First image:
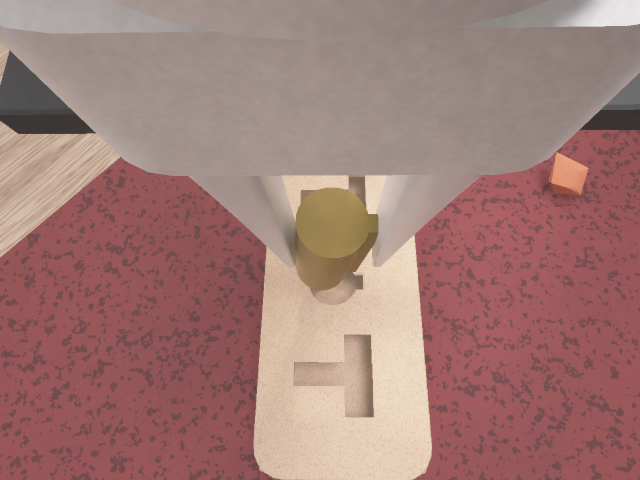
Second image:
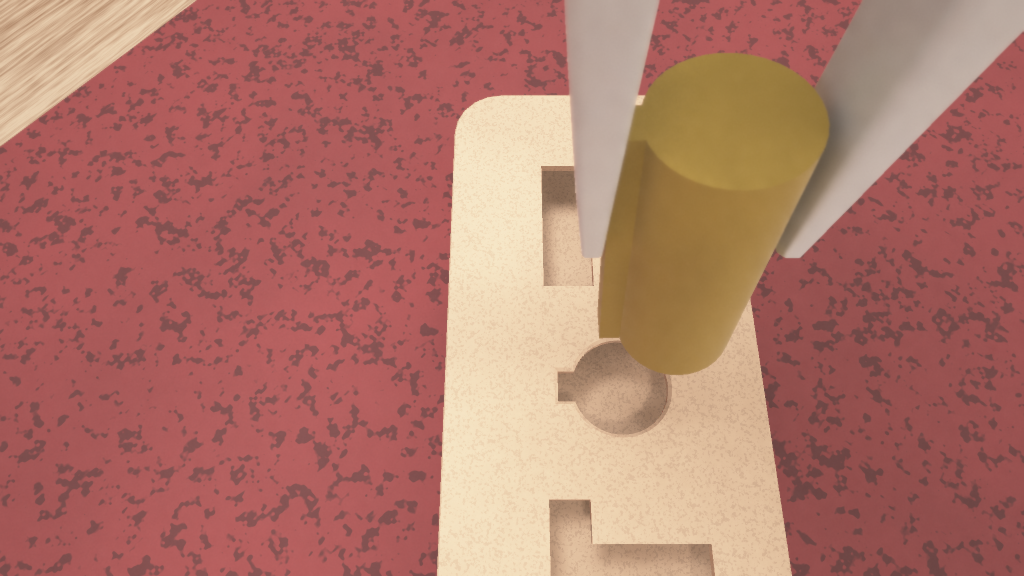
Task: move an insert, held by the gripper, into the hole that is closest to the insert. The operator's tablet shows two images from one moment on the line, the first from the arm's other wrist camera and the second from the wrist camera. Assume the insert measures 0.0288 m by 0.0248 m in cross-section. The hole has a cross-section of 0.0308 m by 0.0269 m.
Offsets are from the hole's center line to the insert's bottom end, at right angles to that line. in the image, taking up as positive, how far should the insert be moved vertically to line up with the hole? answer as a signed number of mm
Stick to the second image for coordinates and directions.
-4.0 mm
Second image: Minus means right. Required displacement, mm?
5.4 mm
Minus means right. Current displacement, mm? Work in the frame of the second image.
-5.4 mm
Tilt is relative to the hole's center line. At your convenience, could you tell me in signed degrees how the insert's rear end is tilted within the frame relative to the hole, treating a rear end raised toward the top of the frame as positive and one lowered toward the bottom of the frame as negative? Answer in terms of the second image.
+6°
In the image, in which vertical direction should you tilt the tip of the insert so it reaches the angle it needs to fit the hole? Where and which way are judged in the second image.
Up
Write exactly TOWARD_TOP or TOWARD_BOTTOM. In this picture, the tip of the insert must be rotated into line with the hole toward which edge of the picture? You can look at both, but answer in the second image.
TOWARD_TOP
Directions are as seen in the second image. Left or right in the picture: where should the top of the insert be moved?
Right
